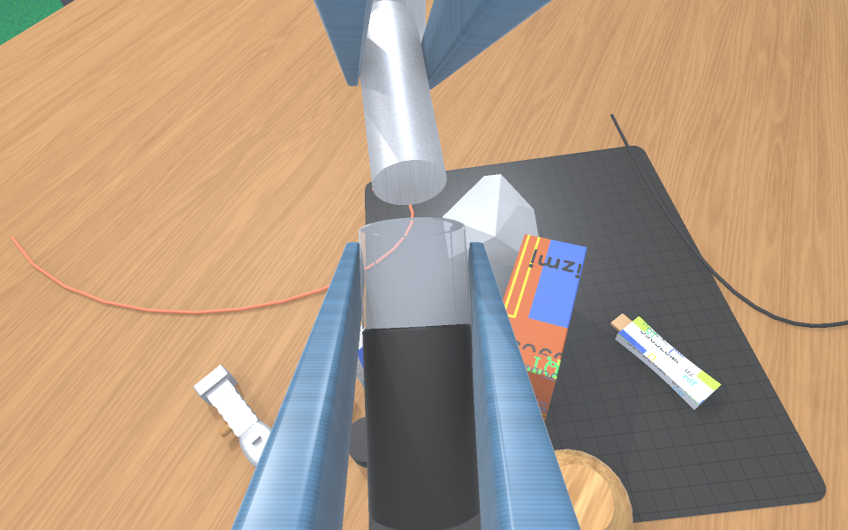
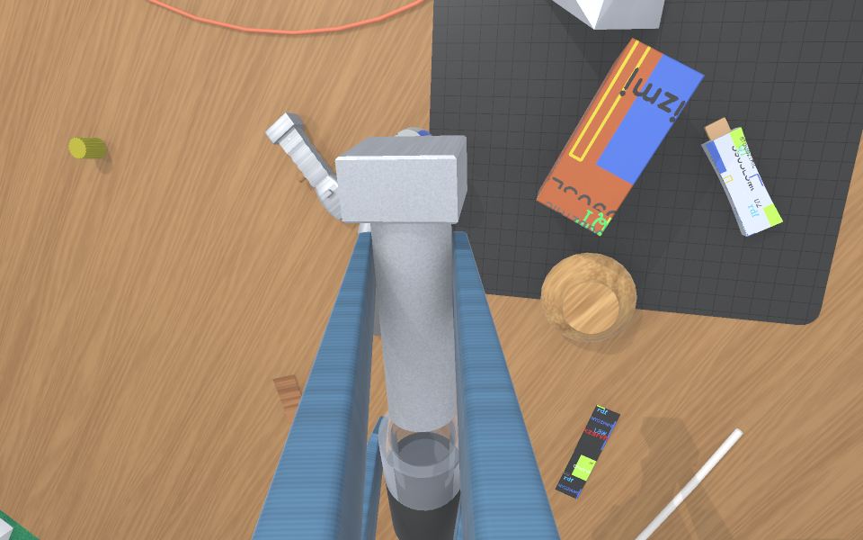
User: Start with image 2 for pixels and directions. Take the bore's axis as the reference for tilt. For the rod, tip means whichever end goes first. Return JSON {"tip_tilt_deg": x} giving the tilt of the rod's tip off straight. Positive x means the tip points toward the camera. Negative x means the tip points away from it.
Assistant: {"tip_tilt_deg": 20}

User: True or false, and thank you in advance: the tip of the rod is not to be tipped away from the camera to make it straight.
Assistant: False

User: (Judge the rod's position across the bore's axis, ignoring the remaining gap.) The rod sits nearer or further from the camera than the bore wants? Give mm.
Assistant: Further, 1 mm.

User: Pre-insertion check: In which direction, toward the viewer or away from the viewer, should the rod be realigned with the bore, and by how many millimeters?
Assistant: Toward the viewer, 1 mm

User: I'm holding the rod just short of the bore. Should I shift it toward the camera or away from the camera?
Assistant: I should shift it toward the camera.
